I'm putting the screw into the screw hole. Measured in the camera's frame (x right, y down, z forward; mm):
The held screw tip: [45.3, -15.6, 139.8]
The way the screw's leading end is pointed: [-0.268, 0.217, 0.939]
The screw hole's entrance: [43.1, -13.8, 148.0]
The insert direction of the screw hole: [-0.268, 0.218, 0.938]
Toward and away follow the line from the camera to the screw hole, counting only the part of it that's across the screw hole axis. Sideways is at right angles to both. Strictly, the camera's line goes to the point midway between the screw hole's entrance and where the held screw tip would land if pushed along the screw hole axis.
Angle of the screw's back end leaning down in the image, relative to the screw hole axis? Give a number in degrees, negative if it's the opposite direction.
0
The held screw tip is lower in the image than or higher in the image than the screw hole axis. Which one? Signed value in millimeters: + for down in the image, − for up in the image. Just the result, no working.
0.1
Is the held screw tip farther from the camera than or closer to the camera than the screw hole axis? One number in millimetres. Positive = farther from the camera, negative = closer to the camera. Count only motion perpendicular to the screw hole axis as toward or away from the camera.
-0.1
